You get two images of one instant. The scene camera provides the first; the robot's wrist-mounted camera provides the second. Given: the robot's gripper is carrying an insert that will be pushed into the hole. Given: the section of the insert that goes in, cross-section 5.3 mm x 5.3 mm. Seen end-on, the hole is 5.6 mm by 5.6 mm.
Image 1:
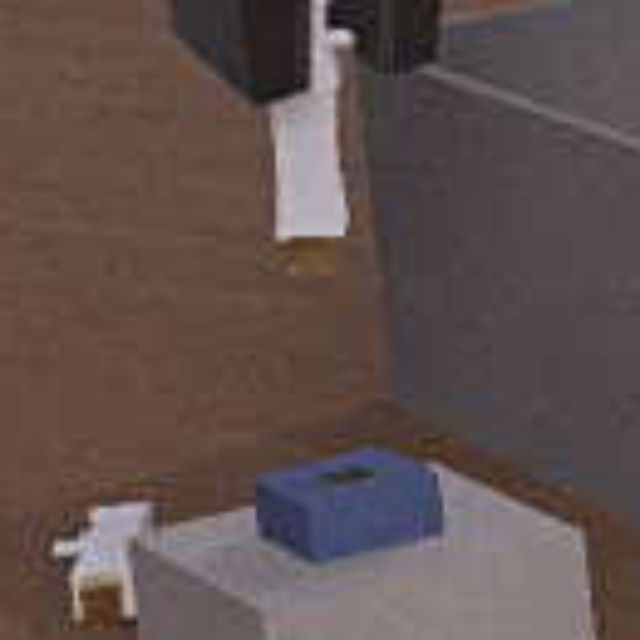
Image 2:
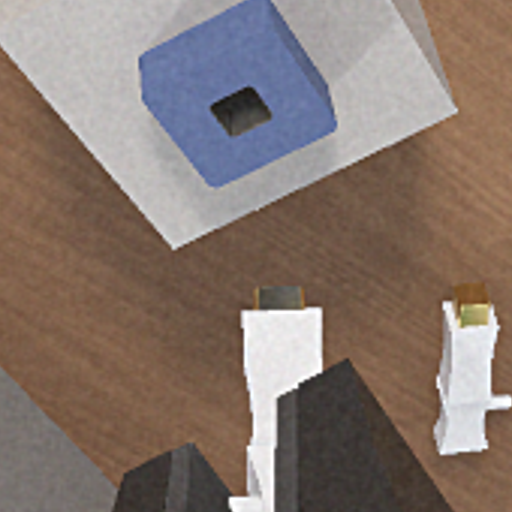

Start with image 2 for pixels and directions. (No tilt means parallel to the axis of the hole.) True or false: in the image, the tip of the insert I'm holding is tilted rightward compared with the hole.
True
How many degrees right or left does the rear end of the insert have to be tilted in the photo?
2.7° right.
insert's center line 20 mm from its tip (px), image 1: (304, 107)
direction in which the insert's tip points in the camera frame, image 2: [-0.07, -0.54, 0.84]
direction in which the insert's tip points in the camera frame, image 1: [0.02, 0.94, 0.33]
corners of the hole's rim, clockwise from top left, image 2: (208, 106), (251, 85), (273, 117), (232, 138)
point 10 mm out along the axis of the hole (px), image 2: (250, 168)
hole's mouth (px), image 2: (241, 112)
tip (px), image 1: (314, 267)
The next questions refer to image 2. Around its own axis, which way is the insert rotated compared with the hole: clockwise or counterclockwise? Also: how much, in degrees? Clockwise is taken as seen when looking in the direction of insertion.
clockwise, 28.8 degrees
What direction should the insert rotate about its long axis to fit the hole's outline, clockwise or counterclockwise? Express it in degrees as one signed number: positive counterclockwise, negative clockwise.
28.8
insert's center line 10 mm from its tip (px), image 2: (284, 368)
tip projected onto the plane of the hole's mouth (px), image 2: (253, 158)
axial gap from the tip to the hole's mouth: 24.1 mm
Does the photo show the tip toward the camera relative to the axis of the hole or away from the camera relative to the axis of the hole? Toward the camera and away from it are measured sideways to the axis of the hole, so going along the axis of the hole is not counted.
away
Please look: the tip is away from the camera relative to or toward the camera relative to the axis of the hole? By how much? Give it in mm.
away, 7.3 mm
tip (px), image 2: (278, 304)
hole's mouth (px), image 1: (344, 475)
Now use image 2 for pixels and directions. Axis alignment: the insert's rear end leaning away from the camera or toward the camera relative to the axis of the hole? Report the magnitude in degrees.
toward, 6.7 degrees
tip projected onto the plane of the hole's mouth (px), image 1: (337, 460)
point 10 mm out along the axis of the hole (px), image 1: (335, 395)
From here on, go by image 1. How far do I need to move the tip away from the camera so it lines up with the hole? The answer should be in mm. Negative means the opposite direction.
-7.3
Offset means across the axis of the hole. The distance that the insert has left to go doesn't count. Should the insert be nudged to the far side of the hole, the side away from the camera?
No
